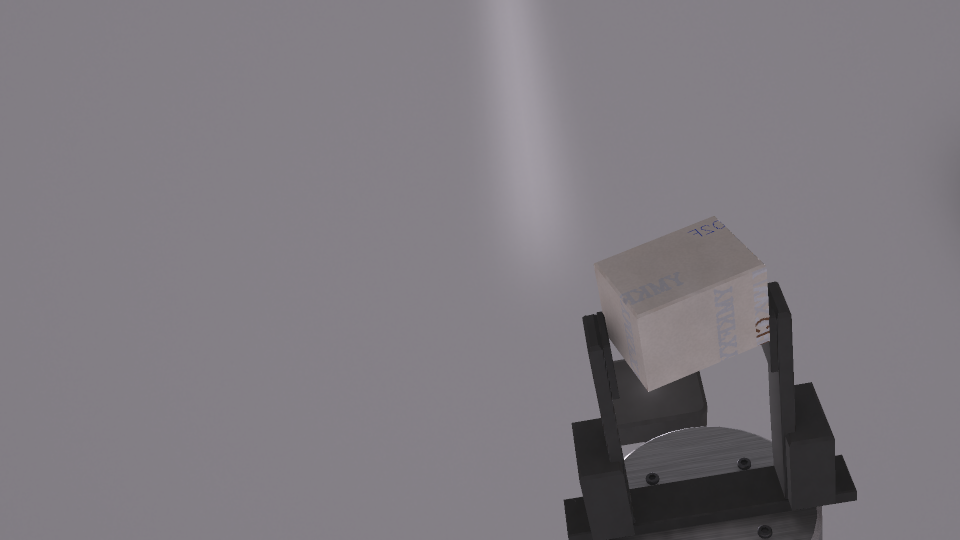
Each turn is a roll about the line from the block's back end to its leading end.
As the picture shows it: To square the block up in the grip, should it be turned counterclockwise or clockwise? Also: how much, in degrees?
clockwise, 18°

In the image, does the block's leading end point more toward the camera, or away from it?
toward

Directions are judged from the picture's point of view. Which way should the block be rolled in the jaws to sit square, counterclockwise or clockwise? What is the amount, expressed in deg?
clockwise, 18°

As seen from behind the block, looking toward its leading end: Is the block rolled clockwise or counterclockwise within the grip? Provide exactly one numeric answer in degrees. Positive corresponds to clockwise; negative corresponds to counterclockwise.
18

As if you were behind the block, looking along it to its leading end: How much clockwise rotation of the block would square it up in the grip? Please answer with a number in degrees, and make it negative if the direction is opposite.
-18
